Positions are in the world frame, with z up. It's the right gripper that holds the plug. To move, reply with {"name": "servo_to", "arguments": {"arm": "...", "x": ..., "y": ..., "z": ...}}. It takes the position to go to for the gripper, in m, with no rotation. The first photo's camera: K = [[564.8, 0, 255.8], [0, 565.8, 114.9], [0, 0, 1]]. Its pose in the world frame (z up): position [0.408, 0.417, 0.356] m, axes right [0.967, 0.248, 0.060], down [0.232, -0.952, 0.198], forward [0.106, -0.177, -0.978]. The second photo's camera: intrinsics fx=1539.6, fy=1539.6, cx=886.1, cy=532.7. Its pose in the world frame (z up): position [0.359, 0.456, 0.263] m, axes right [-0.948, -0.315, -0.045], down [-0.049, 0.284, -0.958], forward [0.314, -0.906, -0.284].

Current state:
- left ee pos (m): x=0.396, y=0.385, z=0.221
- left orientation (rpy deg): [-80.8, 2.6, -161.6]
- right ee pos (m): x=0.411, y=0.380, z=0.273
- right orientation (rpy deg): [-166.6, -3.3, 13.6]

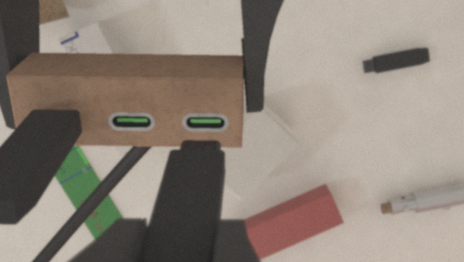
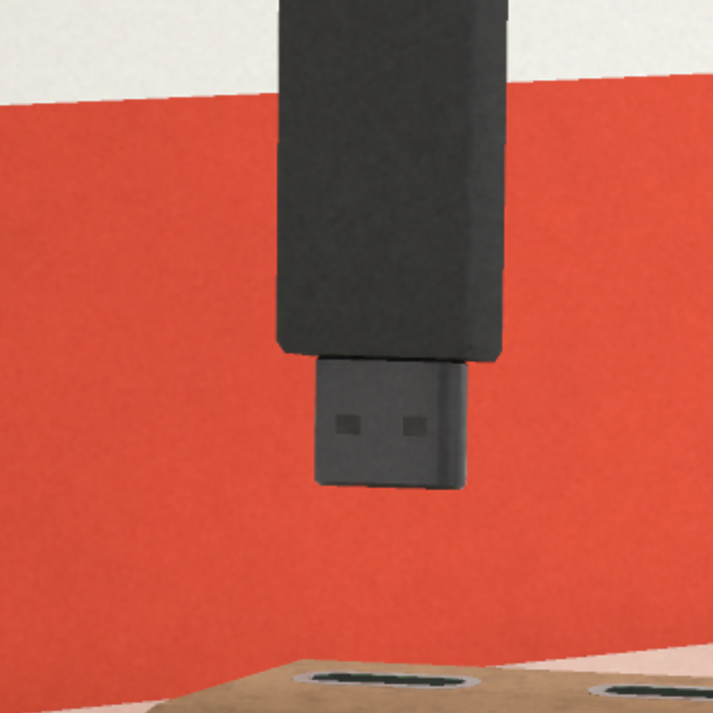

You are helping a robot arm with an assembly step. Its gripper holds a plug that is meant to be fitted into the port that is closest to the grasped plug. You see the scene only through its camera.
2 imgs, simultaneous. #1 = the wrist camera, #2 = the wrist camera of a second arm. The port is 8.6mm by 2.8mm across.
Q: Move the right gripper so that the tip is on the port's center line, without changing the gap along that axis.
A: {"name": "servo_to", "arguments": {"arm": "right", "x": 0.411, "y": 0.380, "z": 0.273}}
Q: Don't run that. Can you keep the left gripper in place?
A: {"name": "servo_to", "arguments": {"arm": "left", "x": 0.396, "y": 0.385, "z": 0.221}}
